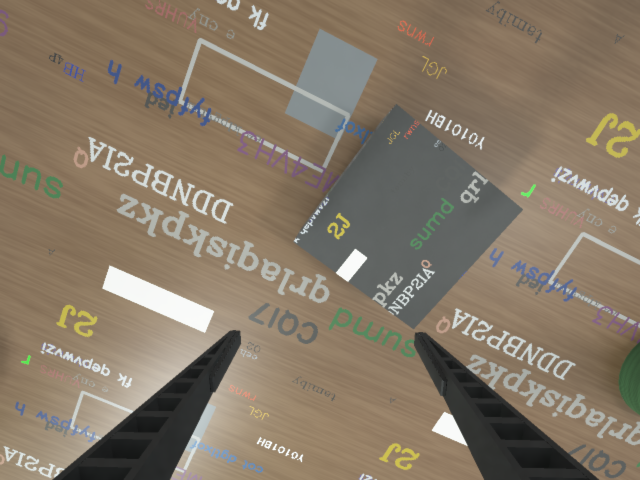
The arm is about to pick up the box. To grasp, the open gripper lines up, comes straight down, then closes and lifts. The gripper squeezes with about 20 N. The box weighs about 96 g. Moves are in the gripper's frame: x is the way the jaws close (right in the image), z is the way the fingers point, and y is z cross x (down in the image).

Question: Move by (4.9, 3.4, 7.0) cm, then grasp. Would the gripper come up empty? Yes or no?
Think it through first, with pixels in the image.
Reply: Open fingertips: (339, 327) and (449, 328)
Their height above the table: 2.0 cm
Way in: clear.
Between the pads: nothing. They close 0.8 cm to the side of it.
Answer: Yes

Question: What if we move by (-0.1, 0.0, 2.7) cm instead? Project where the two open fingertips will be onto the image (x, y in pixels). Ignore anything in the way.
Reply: (253, 310) and (396, 311)

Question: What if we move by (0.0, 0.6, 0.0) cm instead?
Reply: (241, 347) and (413, 349)
